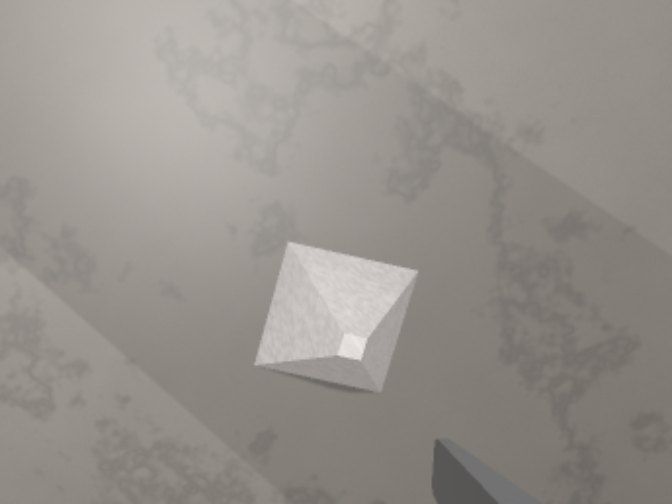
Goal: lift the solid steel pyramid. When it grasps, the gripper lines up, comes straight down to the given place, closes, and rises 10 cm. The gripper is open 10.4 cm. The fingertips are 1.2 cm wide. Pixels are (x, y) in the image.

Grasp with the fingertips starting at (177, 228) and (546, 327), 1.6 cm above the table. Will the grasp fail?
Yes.
